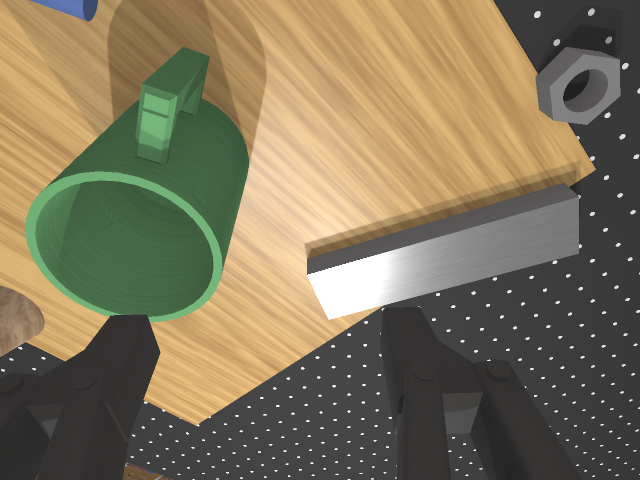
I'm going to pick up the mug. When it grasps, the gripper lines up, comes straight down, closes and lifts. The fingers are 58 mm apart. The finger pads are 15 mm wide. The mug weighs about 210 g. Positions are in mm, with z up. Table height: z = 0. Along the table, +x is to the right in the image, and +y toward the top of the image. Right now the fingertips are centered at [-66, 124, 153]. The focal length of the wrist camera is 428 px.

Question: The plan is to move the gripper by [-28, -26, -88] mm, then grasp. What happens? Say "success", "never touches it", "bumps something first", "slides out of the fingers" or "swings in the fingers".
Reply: success
